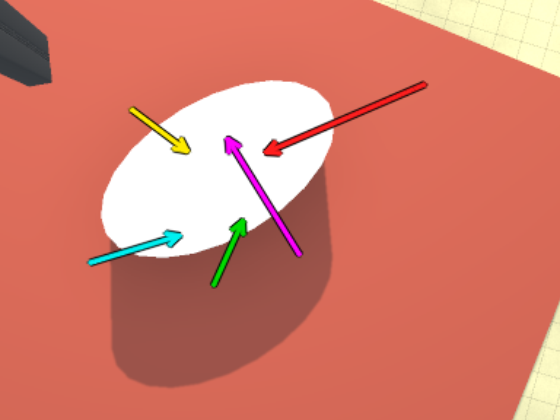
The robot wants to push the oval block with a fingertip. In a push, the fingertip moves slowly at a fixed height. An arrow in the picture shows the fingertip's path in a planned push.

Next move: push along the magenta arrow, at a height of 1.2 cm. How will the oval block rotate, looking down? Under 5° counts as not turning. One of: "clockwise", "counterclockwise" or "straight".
counterclockwise
